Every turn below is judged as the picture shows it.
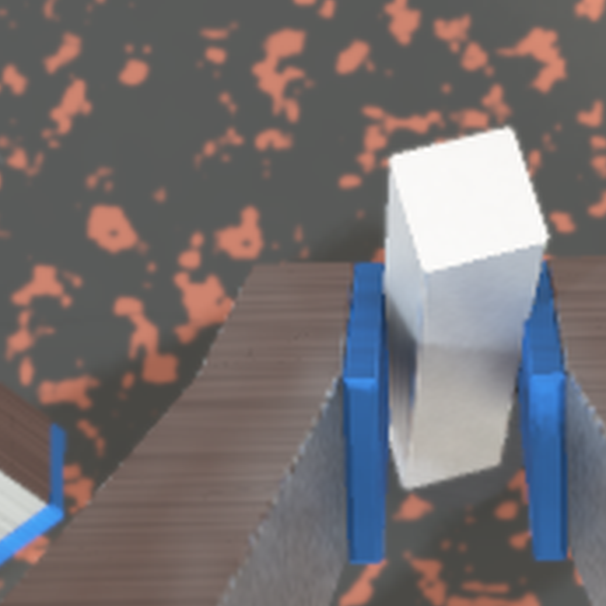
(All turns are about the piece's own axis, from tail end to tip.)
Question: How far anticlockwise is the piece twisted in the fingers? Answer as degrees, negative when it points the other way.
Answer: 15
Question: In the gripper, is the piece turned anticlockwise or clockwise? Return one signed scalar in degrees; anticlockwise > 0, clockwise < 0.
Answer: 15
